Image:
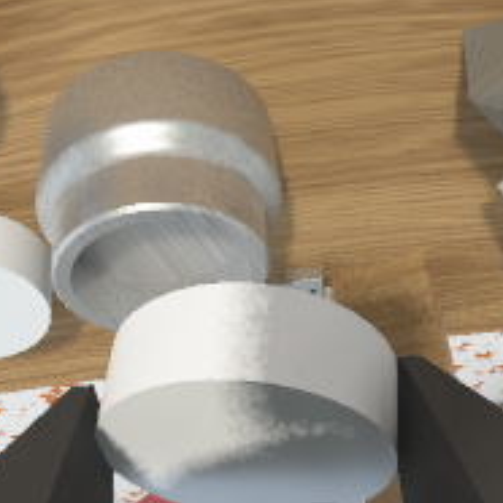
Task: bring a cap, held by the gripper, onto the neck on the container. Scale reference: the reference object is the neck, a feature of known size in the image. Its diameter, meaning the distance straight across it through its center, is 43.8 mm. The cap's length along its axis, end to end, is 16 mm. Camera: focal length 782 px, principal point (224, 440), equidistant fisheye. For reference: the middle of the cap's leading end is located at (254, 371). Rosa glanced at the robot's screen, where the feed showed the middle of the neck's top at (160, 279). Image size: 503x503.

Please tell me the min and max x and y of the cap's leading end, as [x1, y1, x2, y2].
[114, 282, 397, 438]
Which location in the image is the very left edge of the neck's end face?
(56, 288)
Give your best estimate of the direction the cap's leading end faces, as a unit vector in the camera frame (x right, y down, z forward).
[0.11, -0.88, 0.45]
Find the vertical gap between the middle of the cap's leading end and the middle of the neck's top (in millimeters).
29.4 mm
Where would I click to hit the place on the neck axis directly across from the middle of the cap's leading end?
(165, 411)
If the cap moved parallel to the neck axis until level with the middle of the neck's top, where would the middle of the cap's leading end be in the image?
(240, 235)
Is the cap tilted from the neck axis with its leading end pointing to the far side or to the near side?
far side
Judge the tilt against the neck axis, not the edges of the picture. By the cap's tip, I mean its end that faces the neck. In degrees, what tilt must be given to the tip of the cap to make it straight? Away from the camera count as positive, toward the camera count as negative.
-2°
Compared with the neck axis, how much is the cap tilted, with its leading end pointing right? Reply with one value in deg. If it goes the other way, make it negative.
10
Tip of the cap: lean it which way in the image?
Left
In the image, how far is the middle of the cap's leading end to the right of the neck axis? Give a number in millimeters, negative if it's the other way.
15.8
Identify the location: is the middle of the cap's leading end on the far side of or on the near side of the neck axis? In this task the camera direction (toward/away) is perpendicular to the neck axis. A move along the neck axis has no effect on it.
near side
